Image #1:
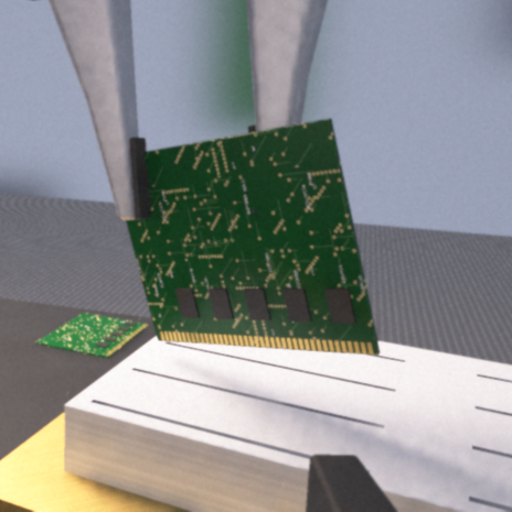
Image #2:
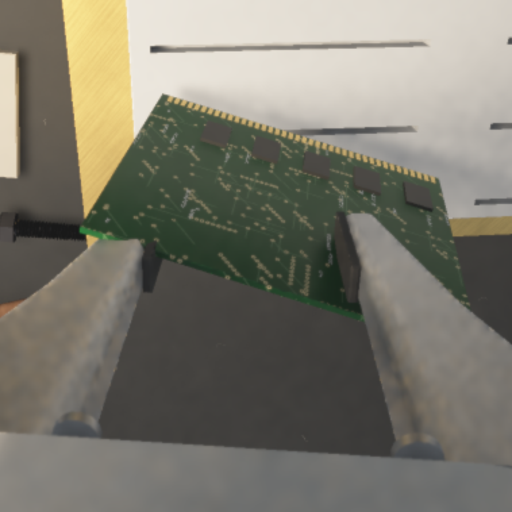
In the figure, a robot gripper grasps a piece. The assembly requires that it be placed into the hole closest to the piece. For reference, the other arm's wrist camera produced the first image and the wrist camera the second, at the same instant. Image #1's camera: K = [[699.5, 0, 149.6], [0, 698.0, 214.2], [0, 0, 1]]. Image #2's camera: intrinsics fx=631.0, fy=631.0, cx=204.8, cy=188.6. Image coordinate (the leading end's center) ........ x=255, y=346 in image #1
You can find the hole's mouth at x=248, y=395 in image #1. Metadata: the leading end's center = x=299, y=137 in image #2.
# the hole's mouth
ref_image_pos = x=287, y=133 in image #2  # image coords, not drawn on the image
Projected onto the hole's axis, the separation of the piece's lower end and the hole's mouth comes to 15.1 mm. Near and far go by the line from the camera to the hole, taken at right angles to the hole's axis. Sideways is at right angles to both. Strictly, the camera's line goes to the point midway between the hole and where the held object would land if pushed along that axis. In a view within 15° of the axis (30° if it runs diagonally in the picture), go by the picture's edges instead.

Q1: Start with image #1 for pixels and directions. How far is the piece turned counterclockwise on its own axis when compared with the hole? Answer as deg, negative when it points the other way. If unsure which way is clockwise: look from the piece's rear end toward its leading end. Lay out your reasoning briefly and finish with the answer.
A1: Across its leading end, its midline runs from x=163, y=340 to x=373, y=354
Matched to the hole, that would run from x=148, y=352 to x=382, y=339
So it's rolled about 14° clockwise
So: -14
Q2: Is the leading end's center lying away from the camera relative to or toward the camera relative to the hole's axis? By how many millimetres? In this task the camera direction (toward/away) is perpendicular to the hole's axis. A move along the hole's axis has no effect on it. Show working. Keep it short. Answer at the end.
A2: Image #1: leading end at x=255, y=346, hole at x=248, y=395
Image #2: leading end at x=299, y=137, hole at x=287, y=133
Let g be the gap along the axis, d the offset away from image #1's camera, and s the offset to the right in image #1
s ≈ 1.4 mm
In image #1 it looks 15.4 mm out along the axis: 0.9 g + 0.43 d = 15.4
In image #2 it looks 2.7 mm out along the axis: 0.41 g - 0.89 d + 0.19 s = 2.7
Solving: g = 15.1 mm, d = 4.2 mm
So: away, 4.2 mm
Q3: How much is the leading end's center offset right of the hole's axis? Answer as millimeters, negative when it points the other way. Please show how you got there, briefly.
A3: Leading end at x=255, y=346, hole at x=248, y=395
Gap along the axis ≈ 15.1 mm
Pushed straight in, it lands at x=253, y=390
Its miss has a component of 4.5 px right
Scale that way ≈ 3.15 px/mm
Offset = 4.5 / 3.15 = 1.4 mm
So: +1.4
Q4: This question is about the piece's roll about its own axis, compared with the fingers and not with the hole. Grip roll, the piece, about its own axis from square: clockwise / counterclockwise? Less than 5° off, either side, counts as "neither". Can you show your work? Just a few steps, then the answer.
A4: Across its leading end, its midline runs from x=163, y=340 to x=373, y=354
Square in the fingers, that would run from x=148, y=352 to x=382, y=339
So it's rolled about 14° clockwise
So: clockwise
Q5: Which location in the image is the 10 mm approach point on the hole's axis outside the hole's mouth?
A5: x=249, y=366
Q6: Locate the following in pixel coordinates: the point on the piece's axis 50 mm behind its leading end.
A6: x=219, y=197
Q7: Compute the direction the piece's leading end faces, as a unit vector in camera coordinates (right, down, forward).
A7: [0.25, 0.95, 0.17]
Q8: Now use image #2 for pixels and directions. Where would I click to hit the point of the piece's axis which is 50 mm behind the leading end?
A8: x=284, y=238
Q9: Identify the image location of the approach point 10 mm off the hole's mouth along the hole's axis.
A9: x=294, y=145
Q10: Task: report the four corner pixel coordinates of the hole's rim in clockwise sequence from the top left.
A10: x=158, y=133, x=414, y=125, x=413, y=132, x=158, y=140
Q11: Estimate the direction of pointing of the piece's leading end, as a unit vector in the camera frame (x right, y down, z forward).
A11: [0.19, -0.52, 0.83]
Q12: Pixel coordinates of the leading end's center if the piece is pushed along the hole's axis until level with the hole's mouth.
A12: x=289, y=119
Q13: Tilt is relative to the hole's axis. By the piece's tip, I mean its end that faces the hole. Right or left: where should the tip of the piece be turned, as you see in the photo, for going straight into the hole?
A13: left
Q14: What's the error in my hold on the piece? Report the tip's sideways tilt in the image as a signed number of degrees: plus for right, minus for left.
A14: 16°
